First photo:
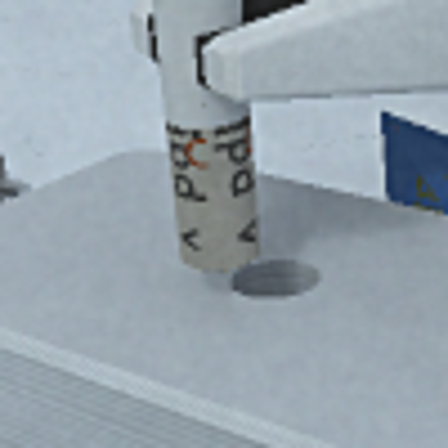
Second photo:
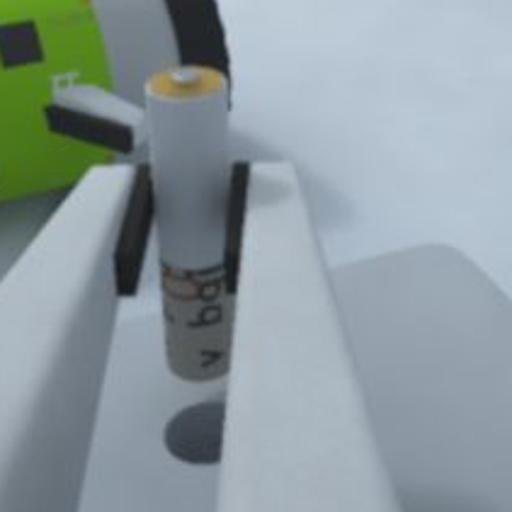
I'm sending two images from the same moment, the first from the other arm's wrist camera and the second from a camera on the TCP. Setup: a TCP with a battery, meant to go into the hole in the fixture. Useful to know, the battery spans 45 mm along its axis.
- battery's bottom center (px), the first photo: [221, 255]
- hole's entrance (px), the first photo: [275, 278]
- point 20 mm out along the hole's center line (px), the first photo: [264, 135]
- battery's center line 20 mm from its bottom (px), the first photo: [206, 106]
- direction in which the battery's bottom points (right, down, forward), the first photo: [0.07, 0.90, 0.44]
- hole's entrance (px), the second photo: [207, 432]
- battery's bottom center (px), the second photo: [202, 359]
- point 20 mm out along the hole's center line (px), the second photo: [200, 312]
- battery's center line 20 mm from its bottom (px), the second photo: [195, 240]
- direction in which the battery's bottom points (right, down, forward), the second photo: [0.00, 0.93, 0.37]
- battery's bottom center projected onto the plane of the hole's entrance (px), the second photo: [204, 392]
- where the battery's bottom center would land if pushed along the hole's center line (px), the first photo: [225, 297]

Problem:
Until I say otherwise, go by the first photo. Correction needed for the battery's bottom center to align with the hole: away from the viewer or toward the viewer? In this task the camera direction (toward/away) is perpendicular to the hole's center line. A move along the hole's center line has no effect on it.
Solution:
away

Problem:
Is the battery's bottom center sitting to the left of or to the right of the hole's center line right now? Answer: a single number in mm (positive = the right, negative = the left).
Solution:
-6.8
